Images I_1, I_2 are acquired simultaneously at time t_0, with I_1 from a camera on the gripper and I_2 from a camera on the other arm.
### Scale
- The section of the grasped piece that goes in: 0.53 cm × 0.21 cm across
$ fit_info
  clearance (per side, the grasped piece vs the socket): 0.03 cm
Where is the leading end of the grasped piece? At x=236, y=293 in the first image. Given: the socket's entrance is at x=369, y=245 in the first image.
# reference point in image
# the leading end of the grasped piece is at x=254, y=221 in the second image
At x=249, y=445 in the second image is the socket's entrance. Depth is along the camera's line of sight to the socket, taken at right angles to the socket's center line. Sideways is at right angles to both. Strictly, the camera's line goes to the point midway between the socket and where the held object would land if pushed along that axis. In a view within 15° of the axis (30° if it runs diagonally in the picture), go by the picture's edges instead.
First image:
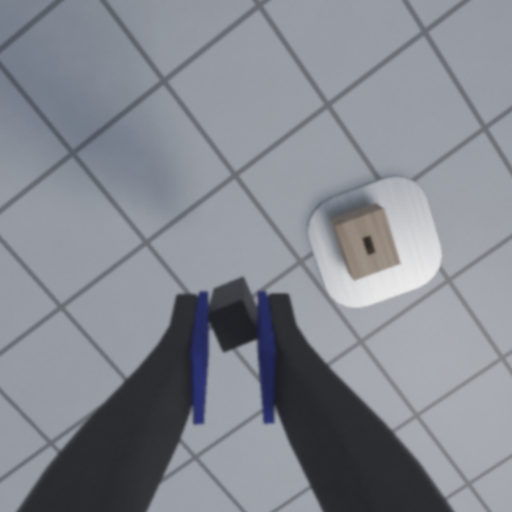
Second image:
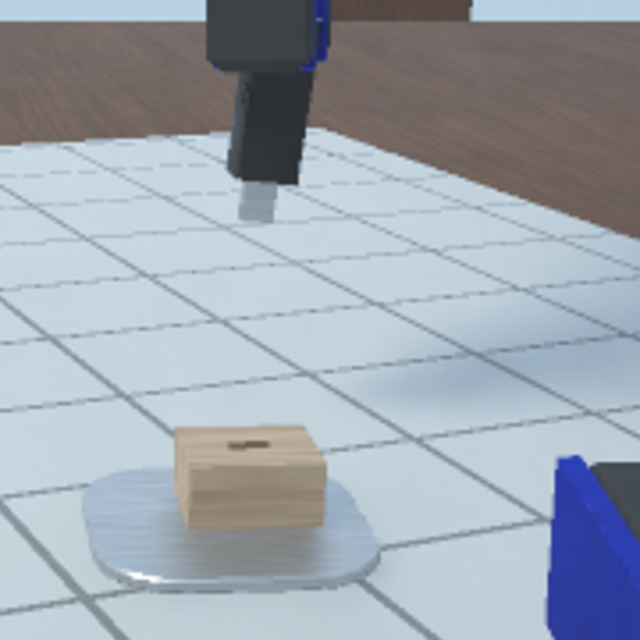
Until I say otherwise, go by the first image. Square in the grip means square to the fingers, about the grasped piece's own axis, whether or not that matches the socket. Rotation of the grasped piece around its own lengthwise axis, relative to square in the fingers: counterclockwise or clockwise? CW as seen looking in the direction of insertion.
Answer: Counterclockwise

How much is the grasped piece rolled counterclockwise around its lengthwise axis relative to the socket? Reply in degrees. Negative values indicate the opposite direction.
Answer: 2.9

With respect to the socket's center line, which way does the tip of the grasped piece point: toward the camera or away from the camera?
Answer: Away

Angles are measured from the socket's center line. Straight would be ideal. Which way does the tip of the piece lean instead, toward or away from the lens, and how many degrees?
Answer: Away from the lens, 6.6°

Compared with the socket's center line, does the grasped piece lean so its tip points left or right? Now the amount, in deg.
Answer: Right, 0.9°

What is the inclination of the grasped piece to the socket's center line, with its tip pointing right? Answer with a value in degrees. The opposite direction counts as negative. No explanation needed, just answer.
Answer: 0.9

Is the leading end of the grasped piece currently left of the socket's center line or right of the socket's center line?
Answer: Left
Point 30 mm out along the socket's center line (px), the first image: x=397, y=273
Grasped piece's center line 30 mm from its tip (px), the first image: x=232, y=323
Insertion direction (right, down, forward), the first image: [-0.05, -0.26, 0.96]
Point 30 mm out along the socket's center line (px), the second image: x=258, y=234
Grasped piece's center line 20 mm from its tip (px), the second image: x=273, y=95
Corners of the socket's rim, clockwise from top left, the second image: x=226, y=442, x=268, y=441, x=272, y=448, x=229, y=449
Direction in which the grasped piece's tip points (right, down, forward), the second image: [-0.13, 0.96, 0.26]
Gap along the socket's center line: 22.0 mm
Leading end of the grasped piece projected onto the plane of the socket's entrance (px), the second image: x=249, y=353
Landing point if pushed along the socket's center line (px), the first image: x=232, y=270

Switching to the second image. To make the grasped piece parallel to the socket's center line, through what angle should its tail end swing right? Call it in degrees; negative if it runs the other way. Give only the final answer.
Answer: -5.8

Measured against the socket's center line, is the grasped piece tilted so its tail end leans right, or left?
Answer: Right
